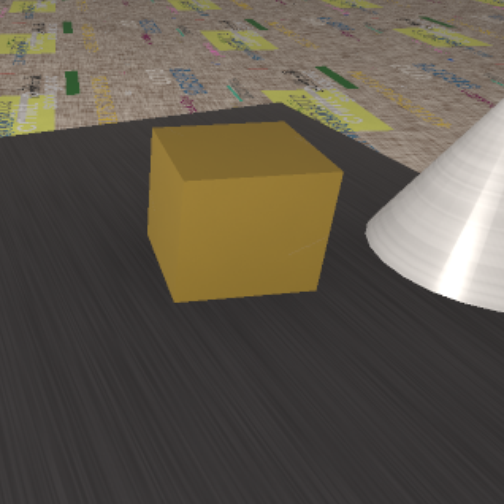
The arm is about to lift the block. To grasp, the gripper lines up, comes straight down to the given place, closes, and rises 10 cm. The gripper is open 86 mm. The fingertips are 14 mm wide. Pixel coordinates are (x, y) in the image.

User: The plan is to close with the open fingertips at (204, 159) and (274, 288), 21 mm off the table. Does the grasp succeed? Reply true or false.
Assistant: true
